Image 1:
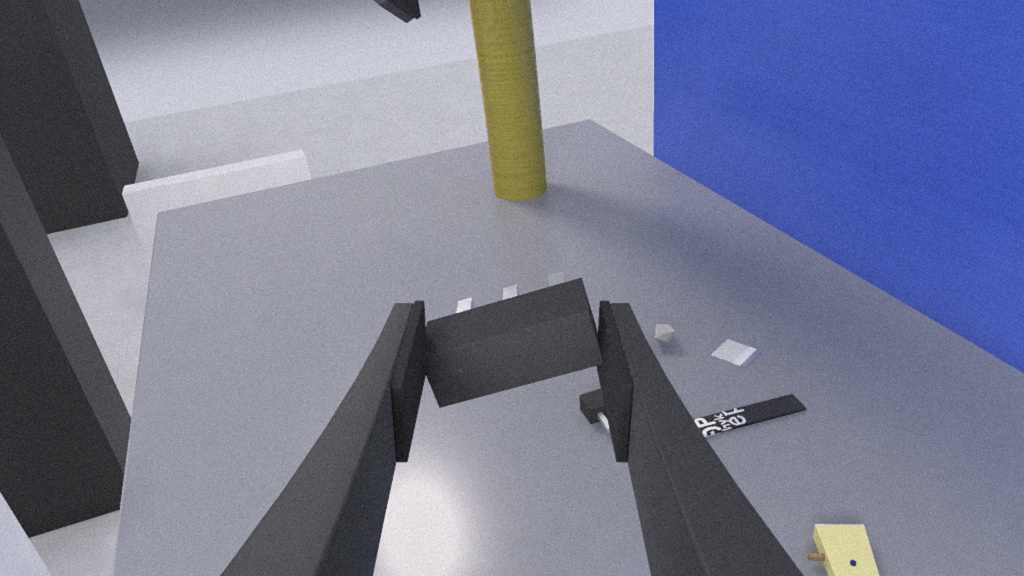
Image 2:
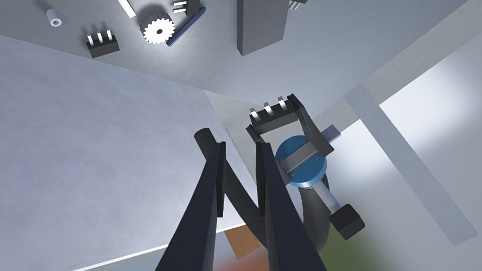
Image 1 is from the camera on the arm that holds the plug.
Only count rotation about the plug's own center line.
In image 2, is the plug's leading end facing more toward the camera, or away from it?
Toward
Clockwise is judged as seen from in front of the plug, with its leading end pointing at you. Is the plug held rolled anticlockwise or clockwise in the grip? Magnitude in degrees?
Clockwise, 17.4°
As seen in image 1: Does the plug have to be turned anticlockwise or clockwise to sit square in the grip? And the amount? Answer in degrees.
Clockwise, 17.4°
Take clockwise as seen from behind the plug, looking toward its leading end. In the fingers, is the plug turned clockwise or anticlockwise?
Anticlockwise
